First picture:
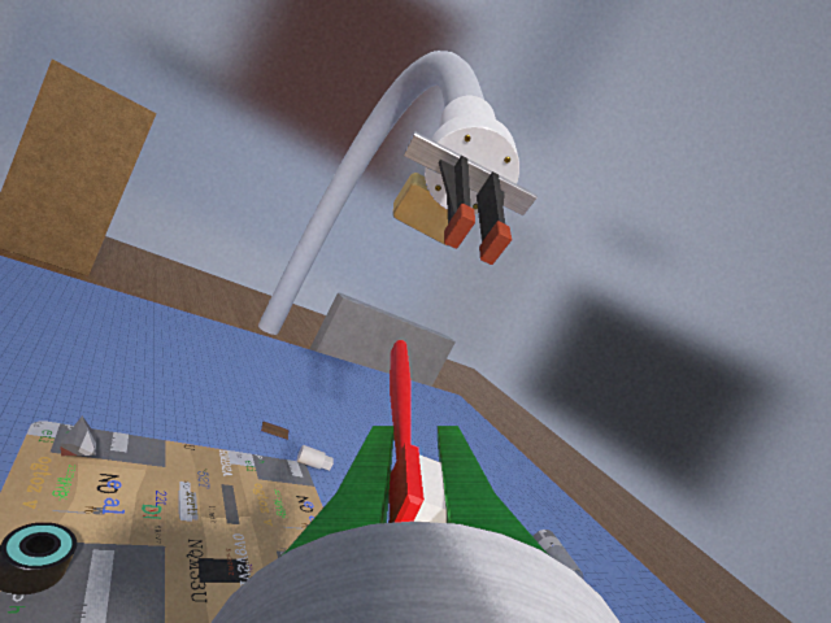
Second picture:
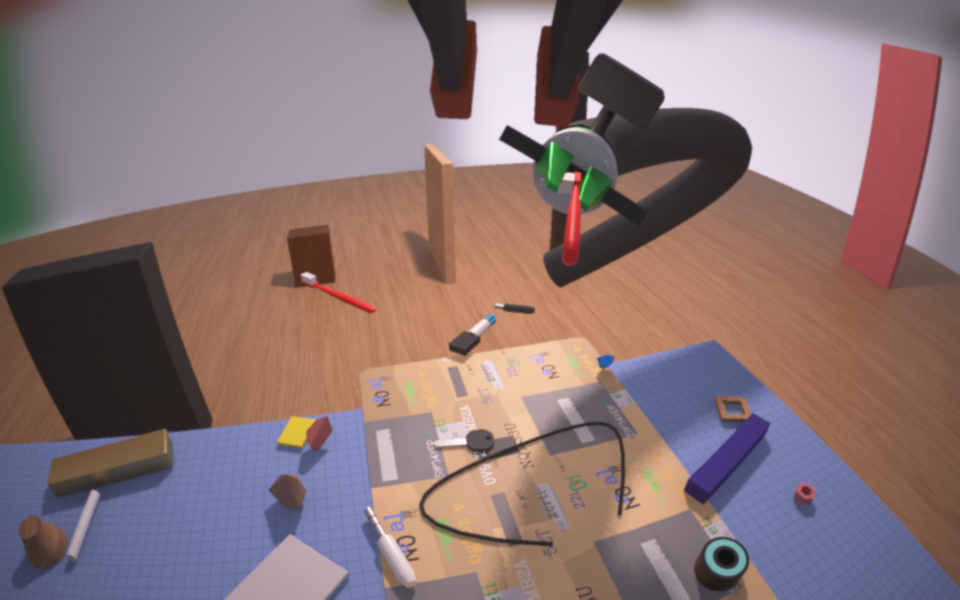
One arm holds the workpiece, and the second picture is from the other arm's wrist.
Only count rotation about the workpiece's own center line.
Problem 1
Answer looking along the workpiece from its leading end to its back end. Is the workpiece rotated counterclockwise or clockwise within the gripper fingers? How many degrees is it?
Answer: 24 degrees counterclockwise

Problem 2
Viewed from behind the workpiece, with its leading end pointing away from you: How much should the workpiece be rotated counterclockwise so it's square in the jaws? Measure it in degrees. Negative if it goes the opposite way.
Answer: 24

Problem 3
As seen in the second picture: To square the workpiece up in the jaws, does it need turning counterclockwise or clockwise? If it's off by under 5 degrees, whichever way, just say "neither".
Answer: clockwise
